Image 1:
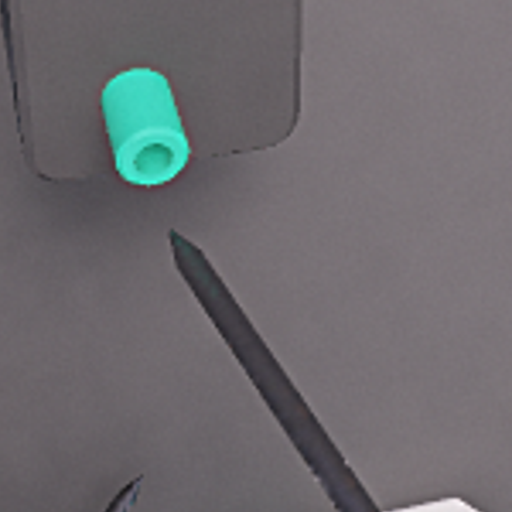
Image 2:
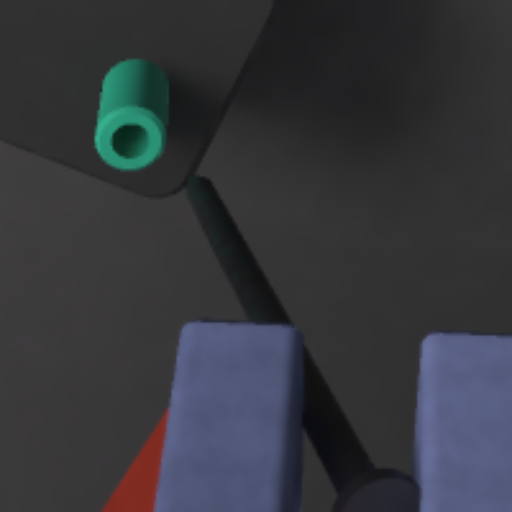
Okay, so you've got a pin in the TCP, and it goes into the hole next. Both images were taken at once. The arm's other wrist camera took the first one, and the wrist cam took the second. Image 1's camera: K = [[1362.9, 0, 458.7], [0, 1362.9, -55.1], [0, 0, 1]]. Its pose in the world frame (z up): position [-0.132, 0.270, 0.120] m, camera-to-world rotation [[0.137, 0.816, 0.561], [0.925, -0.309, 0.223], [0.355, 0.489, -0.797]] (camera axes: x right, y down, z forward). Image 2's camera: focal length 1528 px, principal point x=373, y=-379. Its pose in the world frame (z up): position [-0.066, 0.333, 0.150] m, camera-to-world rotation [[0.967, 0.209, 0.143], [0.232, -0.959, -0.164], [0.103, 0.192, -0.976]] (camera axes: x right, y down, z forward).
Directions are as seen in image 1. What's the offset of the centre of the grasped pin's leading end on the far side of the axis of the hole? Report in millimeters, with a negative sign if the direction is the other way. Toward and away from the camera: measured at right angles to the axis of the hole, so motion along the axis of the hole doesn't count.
5.4
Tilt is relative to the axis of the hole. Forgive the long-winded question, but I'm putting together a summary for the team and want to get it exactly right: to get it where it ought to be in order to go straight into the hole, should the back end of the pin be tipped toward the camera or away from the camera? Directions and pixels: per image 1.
Toward
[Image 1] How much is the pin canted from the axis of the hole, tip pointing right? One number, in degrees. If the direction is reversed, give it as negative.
-14
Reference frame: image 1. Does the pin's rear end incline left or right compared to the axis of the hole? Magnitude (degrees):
14° right
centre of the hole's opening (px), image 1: x=153, y=159
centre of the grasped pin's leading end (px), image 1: x=170, y=231
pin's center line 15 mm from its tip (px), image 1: x=258, y=361
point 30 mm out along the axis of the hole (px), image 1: x=236, y=446
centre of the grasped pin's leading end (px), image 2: x=191, y=176
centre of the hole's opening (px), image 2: x=130, y=141
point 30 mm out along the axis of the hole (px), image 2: x=105, y=385
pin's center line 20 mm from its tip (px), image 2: x=244, y=274
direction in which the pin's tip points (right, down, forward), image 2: [-0.30, 0.00, 0.95]
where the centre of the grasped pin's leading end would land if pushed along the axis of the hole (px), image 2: x=192, y=157
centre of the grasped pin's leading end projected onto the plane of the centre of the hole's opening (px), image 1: x=163, y=208
